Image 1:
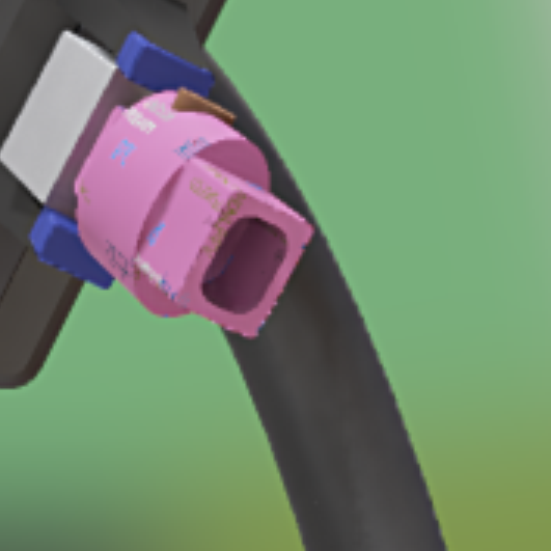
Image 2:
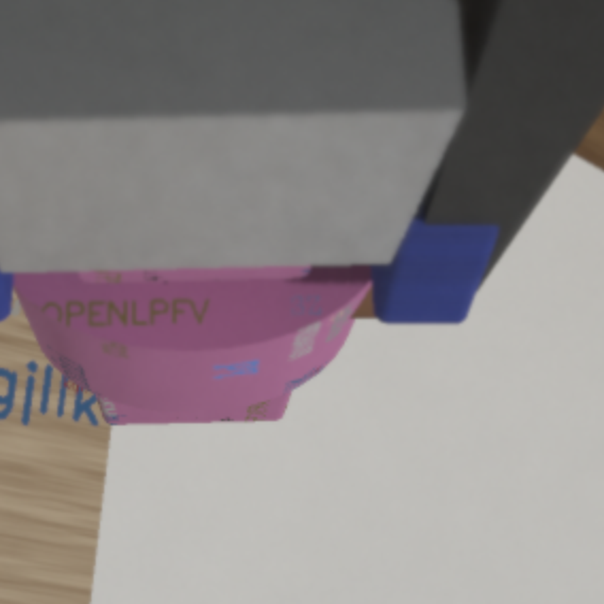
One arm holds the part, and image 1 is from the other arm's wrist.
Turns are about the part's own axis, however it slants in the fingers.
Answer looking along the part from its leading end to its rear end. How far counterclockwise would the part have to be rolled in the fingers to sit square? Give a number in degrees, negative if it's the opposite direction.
+2
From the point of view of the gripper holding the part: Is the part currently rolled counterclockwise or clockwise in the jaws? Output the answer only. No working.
Counterclockwise
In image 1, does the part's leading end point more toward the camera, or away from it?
Toward
